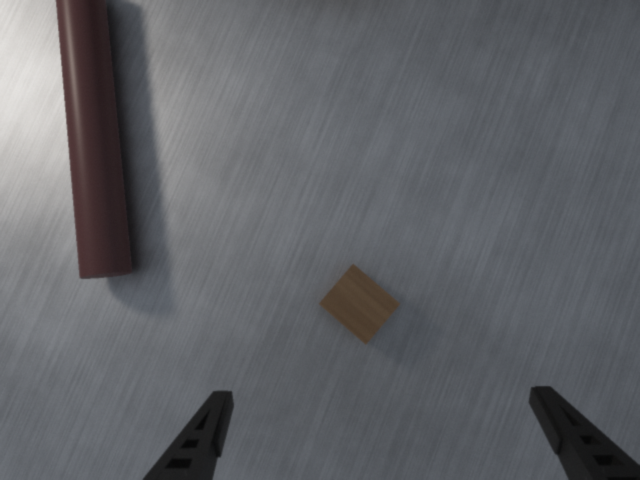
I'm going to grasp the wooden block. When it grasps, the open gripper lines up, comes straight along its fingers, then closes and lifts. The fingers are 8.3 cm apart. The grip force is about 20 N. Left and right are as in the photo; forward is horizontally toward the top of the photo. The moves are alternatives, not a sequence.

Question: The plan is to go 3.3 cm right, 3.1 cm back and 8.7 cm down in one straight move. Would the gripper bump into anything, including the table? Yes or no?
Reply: No

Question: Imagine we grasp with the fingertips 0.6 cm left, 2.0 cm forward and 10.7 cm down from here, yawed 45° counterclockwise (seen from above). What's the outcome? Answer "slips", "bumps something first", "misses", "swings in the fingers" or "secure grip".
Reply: secure grip

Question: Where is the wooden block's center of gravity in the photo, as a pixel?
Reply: (358, 303)

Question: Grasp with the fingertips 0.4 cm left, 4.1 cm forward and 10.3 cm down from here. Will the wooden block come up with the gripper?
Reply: No

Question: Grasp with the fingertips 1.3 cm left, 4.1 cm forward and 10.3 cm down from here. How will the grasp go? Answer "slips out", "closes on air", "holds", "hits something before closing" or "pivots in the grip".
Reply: slips out

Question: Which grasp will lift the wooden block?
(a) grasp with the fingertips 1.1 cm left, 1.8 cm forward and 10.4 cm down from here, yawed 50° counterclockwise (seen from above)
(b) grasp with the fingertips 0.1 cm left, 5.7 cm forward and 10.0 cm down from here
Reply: (a)

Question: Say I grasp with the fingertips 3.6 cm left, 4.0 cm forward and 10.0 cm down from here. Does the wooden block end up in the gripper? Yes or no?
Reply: No

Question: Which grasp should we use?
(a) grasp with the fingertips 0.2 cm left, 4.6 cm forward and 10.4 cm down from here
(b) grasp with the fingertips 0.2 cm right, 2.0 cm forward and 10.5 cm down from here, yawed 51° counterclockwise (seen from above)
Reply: (b)

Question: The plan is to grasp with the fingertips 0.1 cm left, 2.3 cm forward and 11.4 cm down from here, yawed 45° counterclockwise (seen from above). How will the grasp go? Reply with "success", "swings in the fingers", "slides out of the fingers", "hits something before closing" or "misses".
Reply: hits something before closing

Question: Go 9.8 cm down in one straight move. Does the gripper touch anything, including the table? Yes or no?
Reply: No
